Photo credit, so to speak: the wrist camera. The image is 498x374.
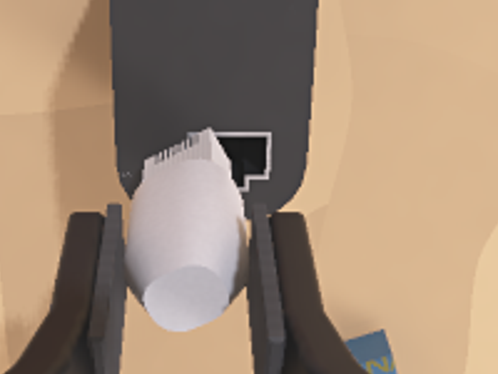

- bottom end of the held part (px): [187, 160]
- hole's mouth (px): [229, 155]
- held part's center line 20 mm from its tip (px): [186, 222]
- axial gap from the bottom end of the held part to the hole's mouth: 4 mm

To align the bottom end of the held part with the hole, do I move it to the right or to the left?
right

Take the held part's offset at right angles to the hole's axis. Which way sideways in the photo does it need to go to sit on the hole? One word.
right

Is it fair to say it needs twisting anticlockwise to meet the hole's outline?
No

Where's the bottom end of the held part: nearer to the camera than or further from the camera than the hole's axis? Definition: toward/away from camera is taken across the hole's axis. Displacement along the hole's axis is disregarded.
nearer

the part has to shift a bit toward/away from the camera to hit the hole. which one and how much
away, 1 mm
